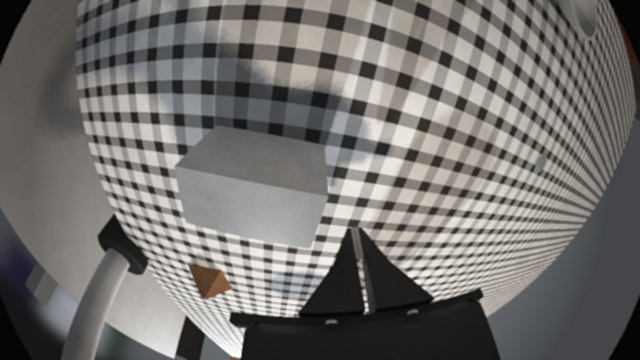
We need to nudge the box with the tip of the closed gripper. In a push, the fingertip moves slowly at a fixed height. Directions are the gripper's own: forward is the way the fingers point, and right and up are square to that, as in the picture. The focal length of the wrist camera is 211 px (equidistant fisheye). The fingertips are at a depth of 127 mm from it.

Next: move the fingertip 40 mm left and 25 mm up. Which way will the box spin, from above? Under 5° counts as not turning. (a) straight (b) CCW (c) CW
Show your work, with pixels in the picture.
The push goes from (353, 229) to (282, 200).
In the picture, it goes mostly left.
The center of mass is at (256, 181). Projected to the push's height, it's at (254, 188).
The push's line passes through the center of mass.
Pushing left, through the center of mass, slides it with almost no turn.
Answer: a

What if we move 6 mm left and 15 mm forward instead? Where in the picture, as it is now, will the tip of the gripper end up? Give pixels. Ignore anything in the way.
(342, 214)

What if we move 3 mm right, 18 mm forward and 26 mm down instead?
(351, 235)

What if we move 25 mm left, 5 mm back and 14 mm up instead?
(312, 221)
